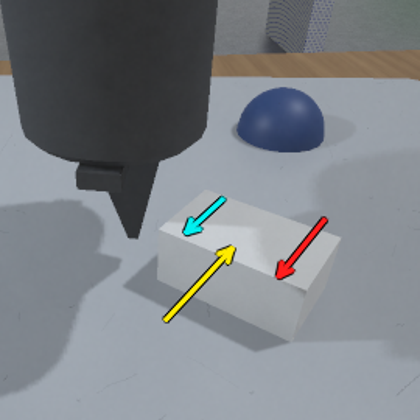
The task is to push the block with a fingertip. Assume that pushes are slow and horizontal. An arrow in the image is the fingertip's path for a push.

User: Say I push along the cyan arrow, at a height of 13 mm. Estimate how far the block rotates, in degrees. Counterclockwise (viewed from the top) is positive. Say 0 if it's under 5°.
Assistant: 28
